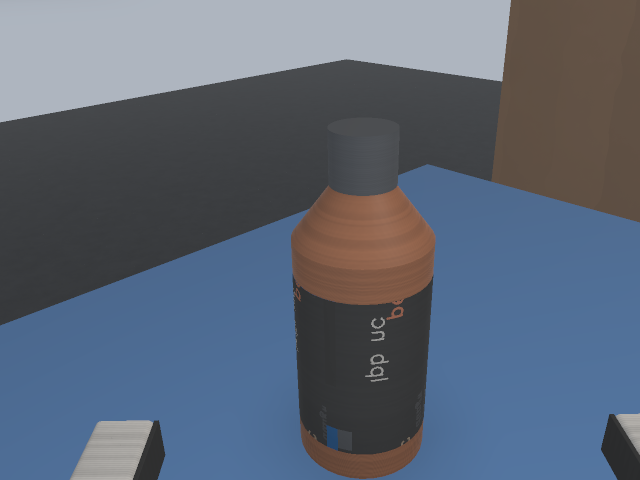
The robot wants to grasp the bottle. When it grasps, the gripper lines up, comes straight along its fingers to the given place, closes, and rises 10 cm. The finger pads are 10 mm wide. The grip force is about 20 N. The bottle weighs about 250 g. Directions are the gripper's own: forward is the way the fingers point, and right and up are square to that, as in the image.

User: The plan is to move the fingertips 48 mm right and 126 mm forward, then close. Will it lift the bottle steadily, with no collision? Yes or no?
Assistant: No

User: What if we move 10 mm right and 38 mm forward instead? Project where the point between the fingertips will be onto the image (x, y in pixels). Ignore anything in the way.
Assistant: (407, 328)

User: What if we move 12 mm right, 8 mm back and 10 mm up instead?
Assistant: (448, 426)
